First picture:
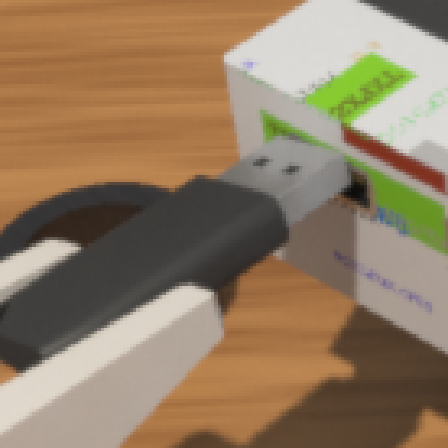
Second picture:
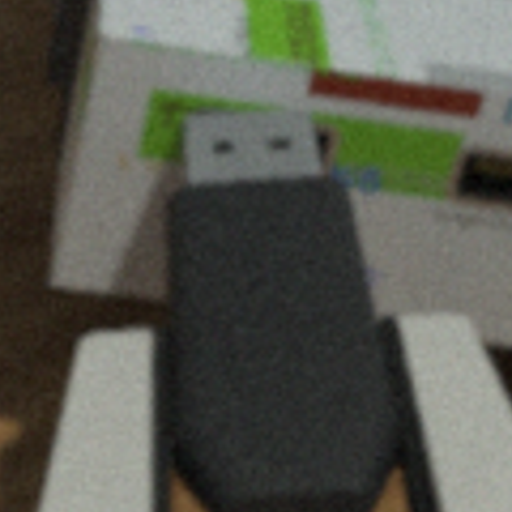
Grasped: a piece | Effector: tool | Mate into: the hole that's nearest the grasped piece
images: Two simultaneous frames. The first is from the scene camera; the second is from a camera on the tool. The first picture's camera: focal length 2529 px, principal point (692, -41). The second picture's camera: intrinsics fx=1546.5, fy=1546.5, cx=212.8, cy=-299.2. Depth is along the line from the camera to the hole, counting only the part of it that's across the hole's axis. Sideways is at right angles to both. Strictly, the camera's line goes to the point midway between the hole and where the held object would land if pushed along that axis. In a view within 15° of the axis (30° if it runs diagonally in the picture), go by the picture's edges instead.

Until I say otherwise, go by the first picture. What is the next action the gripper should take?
Twist the piece 13° clockwise, as seen from its back end. Shift the piece 3 mm toward the bottom of the picture. Then guide it straight in.
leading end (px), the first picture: (315, 158)
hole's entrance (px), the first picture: (331, 174)
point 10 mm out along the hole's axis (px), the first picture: (271, 217)
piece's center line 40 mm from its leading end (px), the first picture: (58, 332)
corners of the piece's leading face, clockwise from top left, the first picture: (277, 134), (344, 151), (353, 183), (287, 166)
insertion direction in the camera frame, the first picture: [0.62, -0.45, 0.64]
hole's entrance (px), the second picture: (261, 146)
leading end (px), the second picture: (247, 130)
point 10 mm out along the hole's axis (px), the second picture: (269, 214)
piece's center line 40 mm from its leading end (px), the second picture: (288, 458)
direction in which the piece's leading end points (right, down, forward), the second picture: [-0.05, -0.32, 0.94]
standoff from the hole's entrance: 1 mm
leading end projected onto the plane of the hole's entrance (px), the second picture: (247, 126)
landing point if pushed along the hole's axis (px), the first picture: (319, 156)
